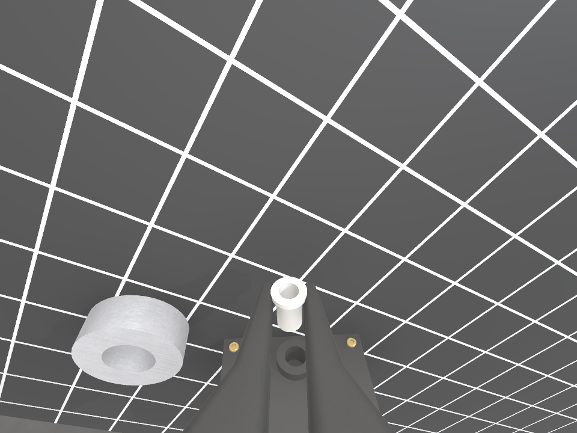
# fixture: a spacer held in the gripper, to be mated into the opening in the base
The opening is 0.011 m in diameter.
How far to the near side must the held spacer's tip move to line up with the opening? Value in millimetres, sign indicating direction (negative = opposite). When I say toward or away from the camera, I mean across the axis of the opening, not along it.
-11
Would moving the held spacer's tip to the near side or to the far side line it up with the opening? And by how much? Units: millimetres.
Far side, 11 mm
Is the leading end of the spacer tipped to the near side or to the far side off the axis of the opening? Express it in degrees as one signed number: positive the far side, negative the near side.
2
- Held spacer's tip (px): x=289, y=321
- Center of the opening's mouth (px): x=295, y=356
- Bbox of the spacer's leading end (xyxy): [277, 310, 301, 331]
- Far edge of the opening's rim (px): x=296, y=346
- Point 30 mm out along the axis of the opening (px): x=299, y=319
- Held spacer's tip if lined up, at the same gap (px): x=301, y=299
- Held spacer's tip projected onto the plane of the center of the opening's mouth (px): x=285, y=376
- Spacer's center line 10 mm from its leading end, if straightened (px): x=290, y=304
